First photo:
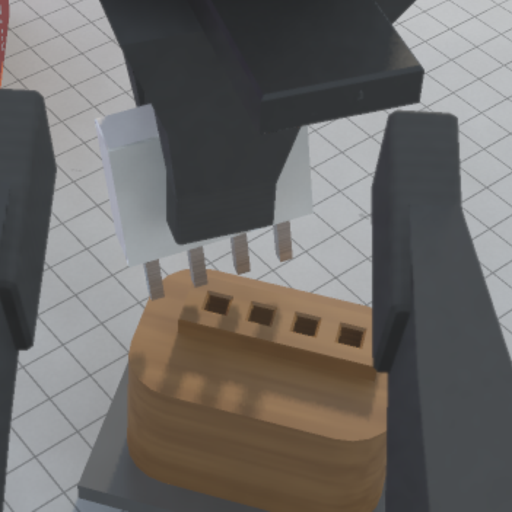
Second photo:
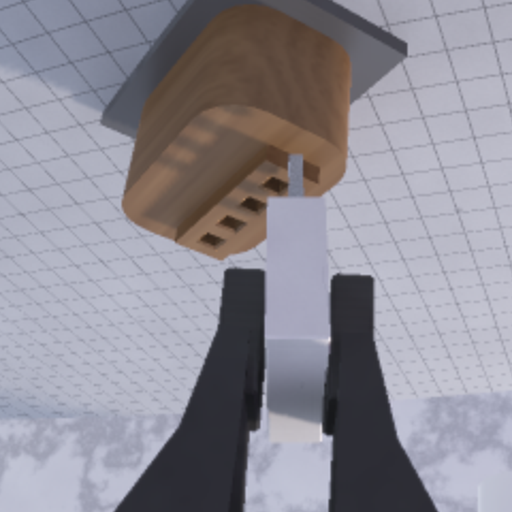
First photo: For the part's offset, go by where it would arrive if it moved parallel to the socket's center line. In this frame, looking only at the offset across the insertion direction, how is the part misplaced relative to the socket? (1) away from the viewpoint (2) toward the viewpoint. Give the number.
1
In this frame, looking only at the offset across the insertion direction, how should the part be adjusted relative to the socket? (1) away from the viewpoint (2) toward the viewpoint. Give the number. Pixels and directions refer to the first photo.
2
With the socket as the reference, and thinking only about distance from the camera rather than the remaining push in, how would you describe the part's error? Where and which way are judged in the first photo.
Further from the camera than the target
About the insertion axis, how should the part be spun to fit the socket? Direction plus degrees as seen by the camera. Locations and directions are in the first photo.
CW 33°
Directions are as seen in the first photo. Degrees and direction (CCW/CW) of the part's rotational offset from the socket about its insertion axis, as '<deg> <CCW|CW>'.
33 CCW
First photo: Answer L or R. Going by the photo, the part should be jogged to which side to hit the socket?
R
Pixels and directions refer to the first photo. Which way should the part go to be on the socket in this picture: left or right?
right
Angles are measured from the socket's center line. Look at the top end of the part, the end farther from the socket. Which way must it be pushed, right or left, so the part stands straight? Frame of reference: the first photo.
Right
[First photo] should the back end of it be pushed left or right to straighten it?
right
